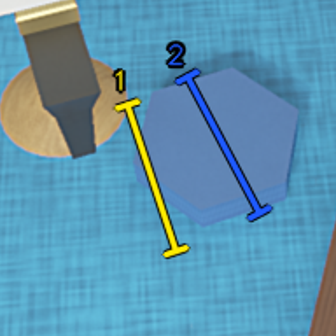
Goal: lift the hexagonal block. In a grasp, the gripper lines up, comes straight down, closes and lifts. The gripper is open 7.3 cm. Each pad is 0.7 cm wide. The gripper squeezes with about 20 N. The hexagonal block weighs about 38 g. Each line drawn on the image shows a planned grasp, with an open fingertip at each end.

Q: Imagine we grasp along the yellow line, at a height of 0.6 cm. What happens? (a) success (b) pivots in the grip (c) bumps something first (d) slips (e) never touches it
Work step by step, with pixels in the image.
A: Open fingertips: (127, 104) and (176, 251)
Way in: clear.
The fingers overlap it by 0.8 cm from their tips.
They meet a corner or a slope.
That's too steep for friction to hold.
Answer: d
